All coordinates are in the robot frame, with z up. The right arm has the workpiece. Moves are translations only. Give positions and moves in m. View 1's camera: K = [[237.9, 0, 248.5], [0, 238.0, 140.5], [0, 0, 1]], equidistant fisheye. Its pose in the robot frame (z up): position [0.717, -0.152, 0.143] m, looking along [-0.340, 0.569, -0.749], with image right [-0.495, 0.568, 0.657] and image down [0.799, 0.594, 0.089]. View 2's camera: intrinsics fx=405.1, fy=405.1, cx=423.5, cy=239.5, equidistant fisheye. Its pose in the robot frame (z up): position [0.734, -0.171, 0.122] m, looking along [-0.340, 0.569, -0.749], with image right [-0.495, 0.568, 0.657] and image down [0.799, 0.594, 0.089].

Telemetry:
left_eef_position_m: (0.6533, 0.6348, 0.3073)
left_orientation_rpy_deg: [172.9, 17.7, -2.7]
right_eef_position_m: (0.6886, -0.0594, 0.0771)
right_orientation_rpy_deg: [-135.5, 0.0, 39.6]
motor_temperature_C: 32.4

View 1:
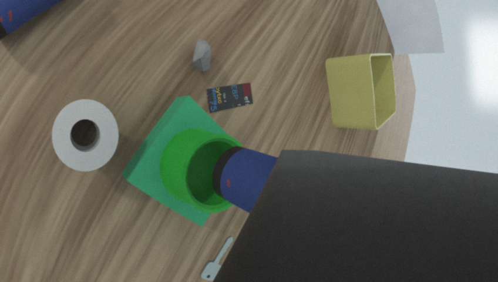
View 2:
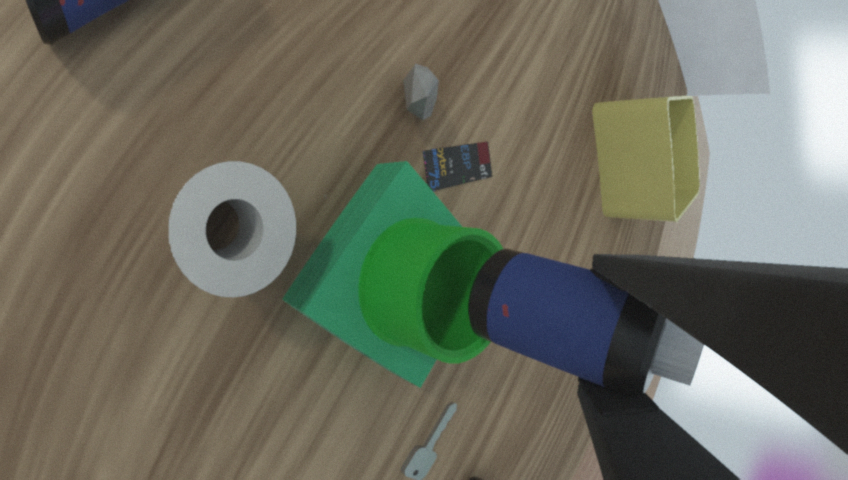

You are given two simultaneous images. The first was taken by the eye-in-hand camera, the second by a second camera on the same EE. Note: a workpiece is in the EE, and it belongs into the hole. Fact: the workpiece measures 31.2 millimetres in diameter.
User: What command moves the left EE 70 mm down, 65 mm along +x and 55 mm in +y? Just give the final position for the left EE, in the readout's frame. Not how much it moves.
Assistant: (0.7183, 0.6898, 0.2373)
